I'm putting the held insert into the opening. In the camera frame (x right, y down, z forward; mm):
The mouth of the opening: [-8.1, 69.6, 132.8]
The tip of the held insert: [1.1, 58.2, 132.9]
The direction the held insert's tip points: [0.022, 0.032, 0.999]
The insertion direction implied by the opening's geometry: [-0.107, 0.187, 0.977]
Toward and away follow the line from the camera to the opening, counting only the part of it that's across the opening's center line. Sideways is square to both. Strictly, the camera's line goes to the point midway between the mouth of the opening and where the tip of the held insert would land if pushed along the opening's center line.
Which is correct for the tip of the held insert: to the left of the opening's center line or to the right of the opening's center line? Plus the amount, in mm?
right, 11.9 mm
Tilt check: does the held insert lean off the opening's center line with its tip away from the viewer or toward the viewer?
toward
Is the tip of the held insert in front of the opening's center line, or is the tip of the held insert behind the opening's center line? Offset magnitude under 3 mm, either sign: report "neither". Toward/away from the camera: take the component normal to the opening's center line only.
in front
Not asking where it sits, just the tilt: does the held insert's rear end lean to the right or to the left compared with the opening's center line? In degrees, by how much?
left, 10 degrees
